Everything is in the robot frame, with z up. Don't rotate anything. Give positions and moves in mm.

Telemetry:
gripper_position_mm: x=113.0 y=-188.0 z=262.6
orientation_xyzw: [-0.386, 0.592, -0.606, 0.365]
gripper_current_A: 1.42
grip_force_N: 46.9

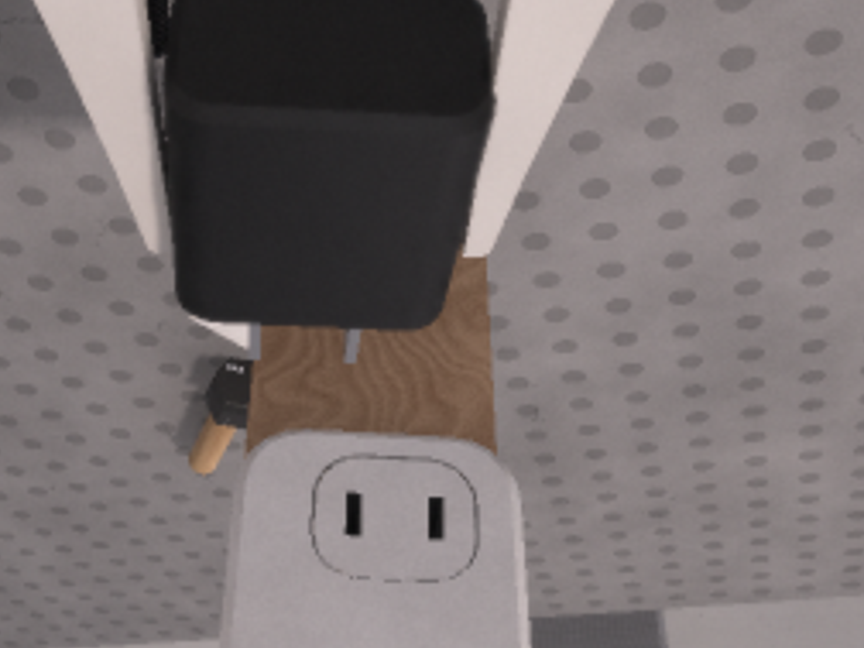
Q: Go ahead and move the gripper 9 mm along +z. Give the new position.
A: x=113.0 y=-188.0 z=271.6

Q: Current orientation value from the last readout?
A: [-0.386, 0.592, -0.606, 0.365]
